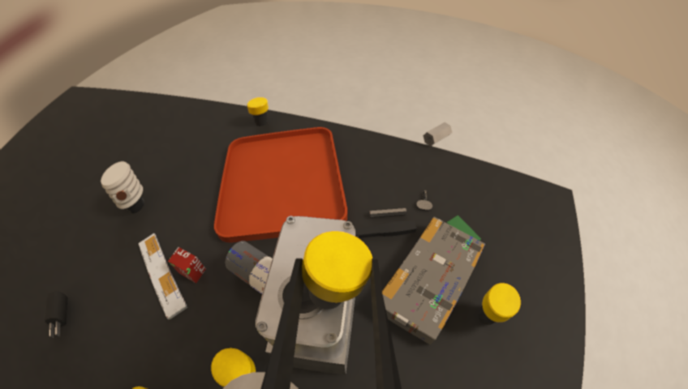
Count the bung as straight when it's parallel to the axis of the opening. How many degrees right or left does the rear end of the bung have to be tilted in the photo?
11.9° left.
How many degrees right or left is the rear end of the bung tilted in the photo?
11.9° right.
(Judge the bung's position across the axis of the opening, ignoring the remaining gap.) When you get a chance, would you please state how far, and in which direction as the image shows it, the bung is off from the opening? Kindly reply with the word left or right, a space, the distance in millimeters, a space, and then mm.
right 13.5 mm
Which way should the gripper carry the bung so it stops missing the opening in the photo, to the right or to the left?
It should carry it to the left.
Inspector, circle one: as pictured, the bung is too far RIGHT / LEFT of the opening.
Right
